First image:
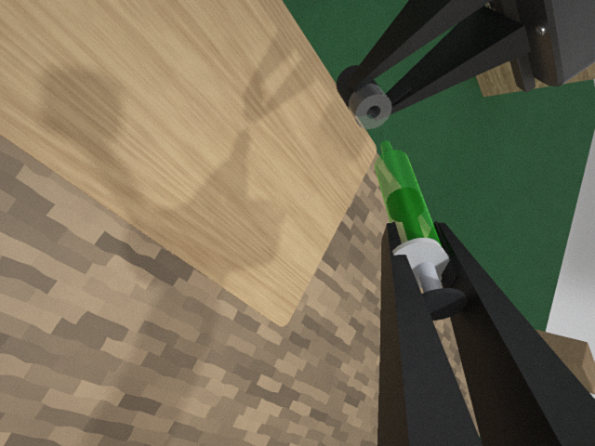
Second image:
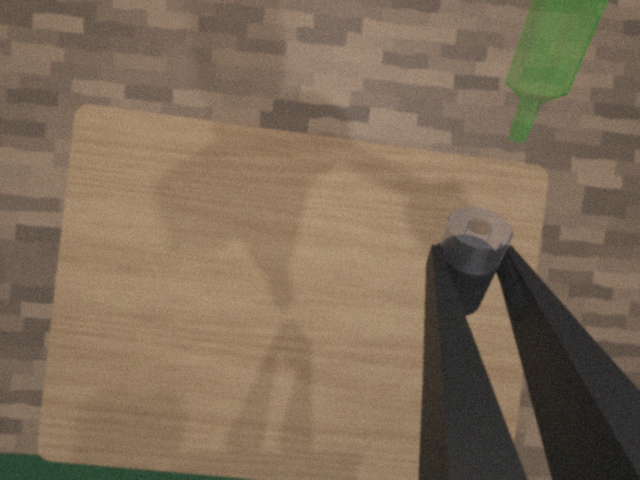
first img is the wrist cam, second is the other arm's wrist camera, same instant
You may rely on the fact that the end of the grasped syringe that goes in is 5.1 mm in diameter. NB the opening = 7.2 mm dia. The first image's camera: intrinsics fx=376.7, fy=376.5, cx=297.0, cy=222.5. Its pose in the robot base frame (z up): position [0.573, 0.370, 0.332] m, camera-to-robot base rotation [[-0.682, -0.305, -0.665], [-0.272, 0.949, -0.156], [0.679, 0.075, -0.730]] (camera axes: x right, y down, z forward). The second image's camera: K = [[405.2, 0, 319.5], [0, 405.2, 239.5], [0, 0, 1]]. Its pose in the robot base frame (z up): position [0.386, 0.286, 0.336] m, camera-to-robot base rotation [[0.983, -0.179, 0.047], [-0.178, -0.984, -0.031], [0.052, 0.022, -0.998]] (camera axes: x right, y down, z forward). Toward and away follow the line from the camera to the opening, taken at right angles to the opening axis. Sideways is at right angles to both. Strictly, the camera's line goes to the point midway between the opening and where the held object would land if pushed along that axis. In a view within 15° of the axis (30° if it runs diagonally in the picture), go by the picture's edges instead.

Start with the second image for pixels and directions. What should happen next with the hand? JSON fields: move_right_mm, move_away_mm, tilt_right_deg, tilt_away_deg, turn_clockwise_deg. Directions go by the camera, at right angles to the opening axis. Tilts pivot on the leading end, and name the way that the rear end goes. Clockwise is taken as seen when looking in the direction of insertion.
{"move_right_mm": -0.7, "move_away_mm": -4.7, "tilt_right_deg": 1, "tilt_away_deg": -10, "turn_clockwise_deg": 0}
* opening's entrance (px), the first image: (373, 112)
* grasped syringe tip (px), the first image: (385, 144)
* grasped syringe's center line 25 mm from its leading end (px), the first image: (397, 182)
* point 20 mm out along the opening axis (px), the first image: (388, 134)
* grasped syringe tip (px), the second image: (516, 139)
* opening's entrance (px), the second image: (479, 226)
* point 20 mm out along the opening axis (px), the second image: (500, 172)
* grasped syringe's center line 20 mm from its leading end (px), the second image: (547, 56)
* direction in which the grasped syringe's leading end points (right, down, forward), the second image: [-0.07, 0.81, 0.59]
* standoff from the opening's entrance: 27.6 mm
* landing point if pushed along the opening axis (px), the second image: (485, 218)
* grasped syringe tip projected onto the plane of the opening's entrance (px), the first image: (364, 113)
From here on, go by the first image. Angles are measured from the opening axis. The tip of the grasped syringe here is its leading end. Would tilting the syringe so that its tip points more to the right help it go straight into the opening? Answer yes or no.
no
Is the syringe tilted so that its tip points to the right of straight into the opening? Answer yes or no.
yes
